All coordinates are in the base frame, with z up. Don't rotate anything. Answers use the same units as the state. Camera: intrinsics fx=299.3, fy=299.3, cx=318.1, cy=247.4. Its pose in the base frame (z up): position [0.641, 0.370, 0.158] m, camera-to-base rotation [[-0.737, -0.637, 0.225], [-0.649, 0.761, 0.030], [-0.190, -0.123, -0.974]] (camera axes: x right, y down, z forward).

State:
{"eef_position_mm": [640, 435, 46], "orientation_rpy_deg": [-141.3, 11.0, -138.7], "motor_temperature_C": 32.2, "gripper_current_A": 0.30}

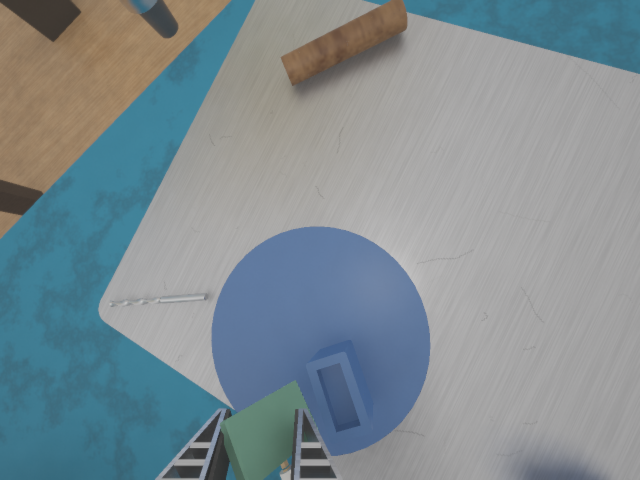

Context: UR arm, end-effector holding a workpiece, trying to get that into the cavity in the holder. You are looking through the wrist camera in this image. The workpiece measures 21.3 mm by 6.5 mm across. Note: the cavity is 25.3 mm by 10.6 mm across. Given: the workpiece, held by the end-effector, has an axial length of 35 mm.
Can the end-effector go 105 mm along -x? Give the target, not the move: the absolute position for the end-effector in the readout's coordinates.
[535, 435, 46]
